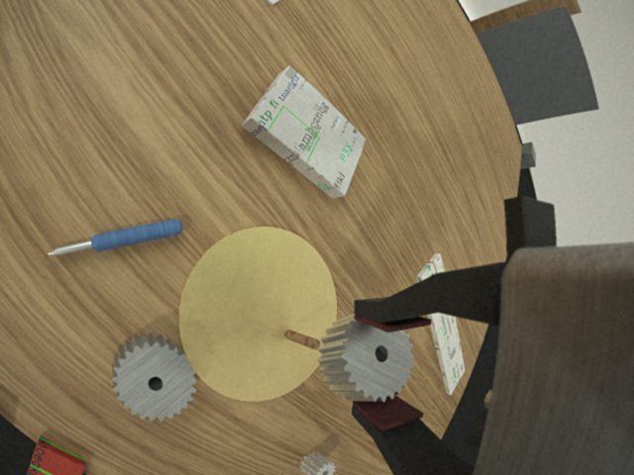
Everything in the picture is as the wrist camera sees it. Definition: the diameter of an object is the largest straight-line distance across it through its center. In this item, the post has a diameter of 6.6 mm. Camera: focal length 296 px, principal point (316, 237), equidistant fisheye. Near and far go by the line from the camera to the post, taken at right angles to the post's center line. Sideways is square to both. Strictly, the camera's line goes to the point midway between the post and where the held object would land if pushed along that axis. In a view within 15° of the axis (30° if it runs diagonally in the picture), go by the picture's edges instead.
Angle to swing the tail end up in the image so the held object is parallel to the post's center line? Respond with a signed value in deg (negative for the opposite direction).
-17
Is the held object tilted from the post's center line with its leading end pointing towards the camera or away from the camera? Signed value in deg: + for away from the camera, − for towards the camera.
15
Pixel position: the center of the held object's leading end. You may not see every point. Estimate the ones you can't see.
(355, 358)
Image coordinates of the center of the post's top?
(316, 344)
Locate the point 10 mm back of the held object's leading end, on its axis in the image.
(367, 356)
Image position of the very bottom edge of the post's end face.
(314, 349)
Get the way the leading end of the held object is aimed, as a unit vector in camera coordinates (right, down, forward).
[-0.50, 0.42, 0.76]
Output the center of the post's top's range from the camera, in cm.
17.5 cm
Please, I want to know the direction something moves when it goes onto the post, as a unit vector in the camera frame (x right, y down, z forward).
[-0.63, 0.05, 0.78]
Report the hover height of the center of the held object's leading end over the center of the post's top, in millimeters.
32.6
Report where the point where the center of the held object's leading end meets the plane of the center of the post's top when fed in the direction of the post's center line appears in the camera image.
(314, 344)
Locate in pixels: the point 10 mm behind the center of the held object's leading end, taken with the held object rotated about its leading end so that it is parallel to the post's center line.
(370, 363)
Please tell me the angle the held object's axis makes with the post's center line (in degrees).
22
